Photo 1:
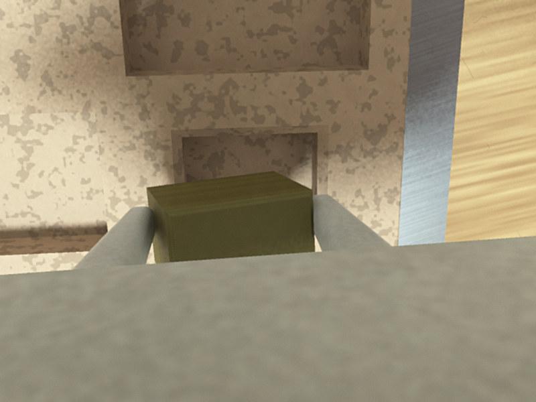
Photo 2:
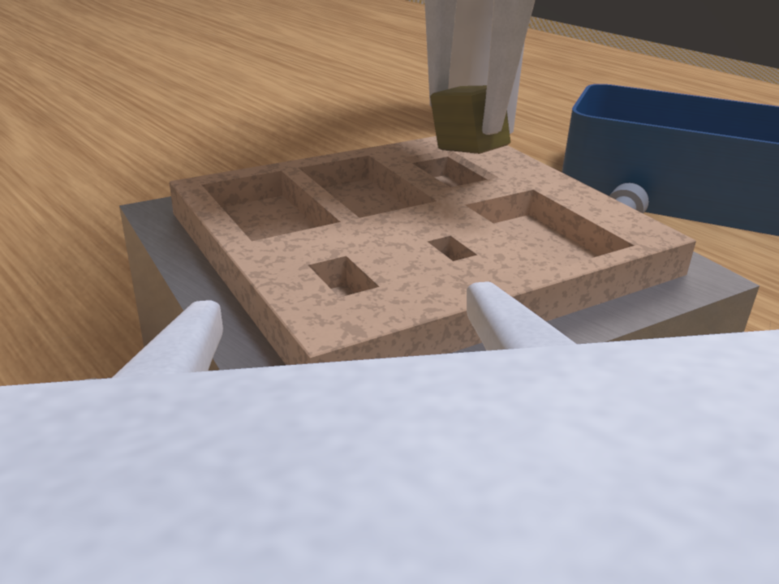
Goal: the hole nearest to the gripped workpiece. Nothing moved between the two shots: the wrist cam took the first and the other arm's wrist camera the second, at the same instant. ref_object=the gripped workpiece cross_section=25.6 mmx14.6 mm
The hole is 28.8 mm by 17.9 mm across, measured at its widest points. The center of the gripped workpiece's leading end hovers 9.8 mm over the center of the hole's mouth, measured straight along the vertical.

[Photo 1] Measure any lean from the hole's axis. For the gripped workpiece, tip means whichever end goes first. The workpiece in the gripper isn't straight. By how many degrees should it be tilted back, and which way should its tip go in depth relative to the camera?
4.7°, tip toward the camera
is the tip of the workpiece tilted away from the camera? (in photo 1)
yes
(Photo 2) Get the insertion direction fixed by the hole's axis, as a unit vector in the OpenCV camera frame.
[-0.03, 0.86, 0.52]
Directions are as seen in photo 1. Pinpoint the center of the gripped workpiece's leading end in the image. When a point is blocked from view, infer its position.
(214, 213)
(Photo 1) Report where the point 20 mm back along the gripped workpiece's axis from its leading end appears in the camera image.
(243, 241)
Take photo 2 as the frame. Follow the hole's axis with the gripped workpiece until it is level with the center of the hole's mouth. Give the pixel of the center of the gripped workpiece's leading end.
(471, 172)
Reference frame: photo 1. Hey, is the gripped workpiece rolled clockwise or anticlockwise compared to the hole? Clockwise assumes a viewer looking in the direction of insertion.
Anticlockwise
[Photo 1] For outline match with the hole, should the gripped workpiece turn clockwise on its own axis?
Yes
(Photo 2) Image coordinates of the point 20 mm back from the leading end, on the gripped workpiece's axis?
(466, 93)
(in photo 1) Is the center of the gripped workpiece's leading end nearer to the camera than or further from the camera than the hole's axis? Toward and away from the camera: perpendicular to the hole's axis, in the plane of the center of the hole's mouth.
Further
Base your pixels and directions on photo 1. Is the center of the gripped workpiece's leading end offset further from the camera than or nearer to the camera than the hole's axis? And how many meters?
Further, 0.0039 m
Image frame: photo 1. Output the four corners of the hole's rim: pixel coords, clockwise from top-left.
(181, 139), (319, 134), (318, 214), (186, 220)
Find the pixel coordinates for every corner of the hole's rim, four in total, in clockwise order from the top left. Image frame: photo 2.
(410, 158), (448, 151), (491, 176), (451, 184)
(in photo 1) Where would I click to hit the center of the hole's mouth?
(251, 177)
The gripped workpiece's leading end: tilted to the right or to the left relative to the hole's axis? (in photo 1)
Left
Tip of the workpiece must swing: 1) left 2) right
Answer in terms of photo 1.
2
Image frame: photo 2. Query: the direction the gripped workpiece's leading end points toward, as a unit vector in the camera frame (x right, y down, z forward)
[0.18, 0.92, 0.35]
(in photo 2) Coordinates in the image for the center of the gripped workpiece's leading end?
(473, 147)
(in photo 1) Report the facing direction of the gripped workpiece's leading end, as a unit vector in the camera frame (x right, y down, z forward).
[-0.33, -0.21, 0.92]
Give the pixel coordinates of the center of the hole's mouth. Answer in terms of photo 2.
(449, 167)
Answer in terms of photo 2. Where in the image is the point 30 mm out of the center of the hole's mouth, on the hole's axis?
(456, 89)
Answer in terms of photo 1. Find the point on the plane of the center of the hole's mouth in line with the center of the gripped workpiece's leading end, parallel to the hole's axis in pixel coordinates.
(214, 198)
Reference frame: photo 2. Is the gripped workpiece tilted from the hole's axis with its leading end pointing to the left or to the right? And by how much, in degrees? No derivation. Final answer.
Right, 13.0°
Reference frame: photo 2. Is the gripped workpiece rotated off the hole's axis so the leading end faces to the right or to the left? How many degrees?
Right, 13.0°
